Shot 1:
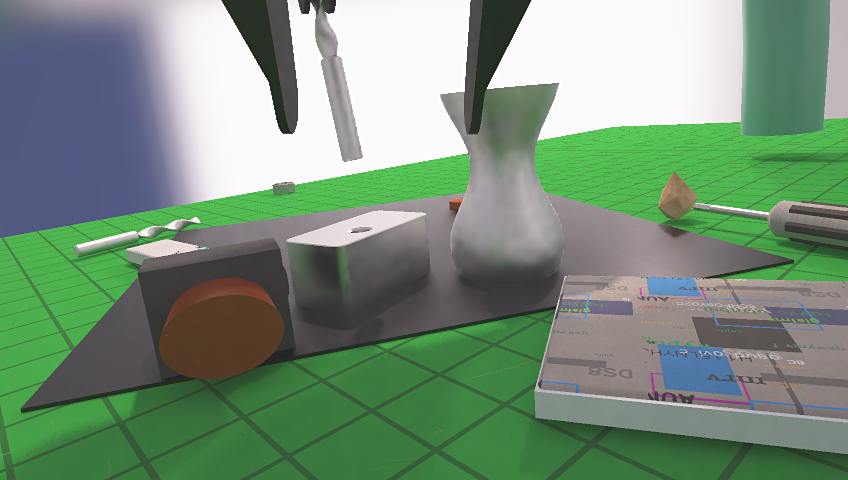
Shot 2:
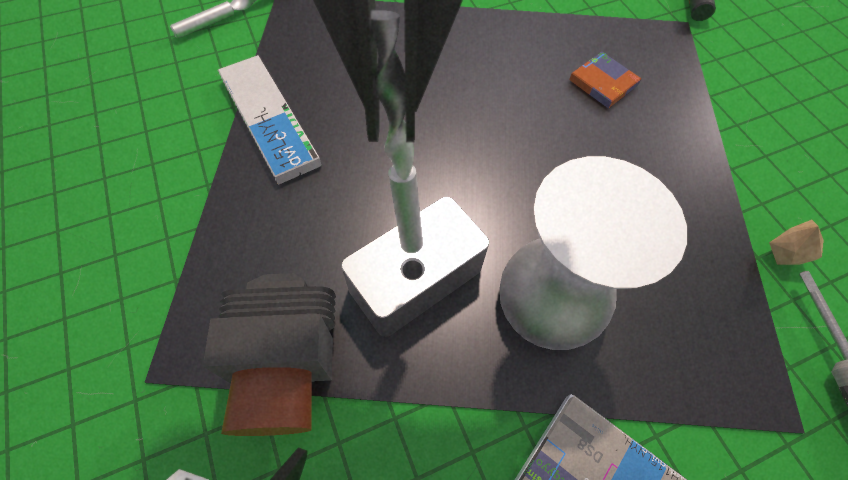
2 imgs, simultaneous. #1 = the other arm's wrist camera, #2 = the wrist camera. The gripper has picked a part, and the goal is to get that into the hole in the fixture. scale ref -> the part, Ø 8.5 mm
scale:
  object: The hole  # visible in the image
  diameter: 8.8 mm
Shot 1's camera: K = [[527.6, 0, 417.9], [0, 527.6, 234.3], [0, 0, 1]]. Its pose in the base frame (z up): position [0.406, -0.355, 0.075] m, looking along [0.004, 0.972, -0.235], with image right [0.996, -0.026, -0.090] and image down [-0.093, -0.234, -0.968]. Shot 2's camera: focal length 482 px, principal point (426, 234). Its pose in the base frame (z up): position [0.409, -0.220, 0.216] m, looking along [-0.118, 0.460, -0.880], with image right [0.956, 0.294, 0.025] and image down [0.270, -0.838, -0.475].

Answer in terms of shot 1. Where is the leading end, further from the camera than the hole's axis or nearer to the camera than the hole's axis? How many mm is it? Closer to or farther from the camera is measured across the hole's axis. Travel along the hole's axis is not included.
Nearer, 3.6 mm

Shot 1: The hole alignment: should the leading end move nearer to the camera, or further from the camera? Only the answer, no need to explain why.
Further

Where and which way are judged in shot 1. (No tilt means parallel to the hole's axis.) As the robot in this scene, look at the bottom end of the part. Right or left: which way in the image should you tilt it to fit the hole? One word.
left

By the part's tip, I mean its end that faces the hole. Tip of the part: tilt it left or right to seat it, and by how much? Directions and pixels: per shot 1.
Left by 6°

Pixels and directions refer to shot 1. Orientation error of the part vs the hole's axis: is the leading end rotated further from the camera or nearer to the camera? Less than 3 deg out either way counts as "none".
Nearer

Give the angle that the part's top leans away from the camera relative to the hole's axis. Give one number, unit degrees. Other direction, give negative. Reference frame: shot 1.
6

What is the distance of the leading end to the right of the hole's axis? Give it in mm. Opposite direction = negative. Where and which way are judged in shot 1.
0.5
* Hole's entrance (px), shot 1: (360, 229)
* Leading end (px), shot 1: (353, 160)
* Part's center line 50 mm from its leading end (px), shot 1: (325, 32)
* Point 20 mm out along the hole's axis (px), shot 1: (354, 182)
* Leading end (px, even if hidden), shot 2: (412, 245)
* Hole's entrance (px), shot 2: (412, 268)
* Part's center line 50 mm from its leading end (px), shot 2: (398, 147)
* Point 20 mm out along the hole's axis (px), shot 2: (412, 247)
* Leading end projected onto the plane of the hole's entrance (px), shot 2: (412, 276)
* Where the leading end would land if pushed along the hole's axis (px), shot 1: (361, 231)

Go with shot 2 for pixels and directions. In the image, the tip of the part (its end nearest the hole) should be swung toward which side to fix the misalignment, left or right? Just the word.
left

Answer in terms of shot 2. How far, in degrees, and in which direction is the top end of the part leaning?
4° to the left

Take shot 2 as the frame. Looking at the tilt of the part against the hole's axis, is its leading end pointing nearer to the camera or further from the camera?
Nearer

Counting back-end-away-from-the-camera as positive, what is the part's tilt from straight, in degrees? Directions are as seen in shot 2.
7 degrees
